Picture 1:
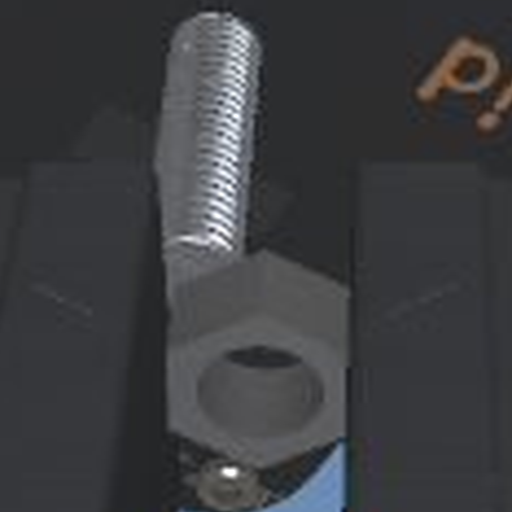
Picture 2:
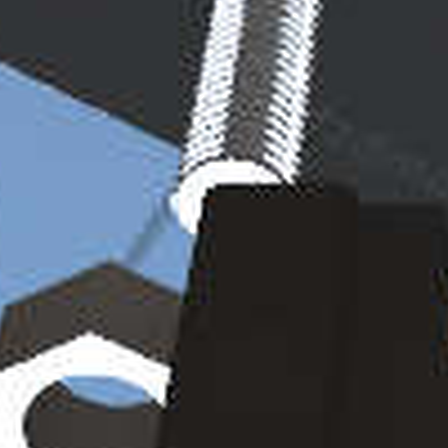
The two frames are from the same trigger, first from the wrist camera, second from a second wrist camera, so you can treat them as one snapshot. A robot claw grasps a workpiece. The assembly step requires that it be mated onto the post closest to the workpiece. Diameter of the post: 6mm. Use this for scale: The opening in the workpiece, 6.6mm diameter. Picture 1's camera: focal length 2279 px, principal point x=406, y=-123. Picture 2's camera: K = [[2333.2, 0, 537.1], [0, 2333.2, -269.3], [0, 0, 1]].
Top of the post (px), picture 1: x=188, y=277
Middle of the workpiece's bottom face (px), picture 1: x=265, y=324
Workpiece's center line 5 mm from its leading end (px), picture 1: x=260, y=391
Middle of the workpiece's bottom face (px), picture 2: x=115, y=350
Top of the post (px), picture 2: x=233, y=205
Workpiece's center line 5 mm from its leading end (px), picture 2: x=98, y=429
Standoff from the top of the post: 0.68 cm
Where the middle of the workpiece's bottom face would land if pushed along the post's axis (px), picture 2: x=137, y=253
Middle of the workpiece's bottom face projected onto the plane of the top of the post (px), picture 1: x=271, y=239
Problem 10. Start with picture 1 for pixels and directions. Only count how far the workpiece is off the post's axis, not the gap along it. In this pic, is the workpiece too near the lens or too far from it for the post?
Too near
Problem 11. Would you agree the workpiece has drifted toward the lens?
Yes
